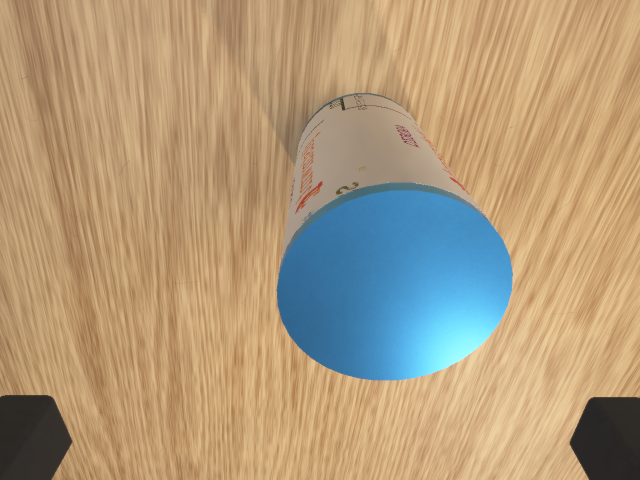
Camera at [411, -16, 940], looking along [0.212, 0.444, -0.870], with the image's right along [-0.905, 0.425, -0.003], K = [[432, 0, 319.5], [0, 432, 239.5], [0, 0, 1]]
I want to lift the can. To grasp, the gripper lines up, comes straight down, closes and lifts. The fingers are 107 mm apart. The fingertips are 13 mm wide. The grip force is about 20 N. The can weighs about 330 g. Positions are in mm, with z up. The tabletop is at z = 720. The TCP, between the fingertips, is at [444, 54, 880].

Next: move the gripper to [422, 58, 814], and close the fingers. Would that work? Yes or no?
Yes

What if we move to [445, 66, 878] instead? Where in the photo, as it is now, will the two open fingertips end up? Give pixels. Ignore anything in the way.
[105, 444] and [578, 446]

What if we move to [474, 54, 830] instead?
[74, 313] and [403, 313]
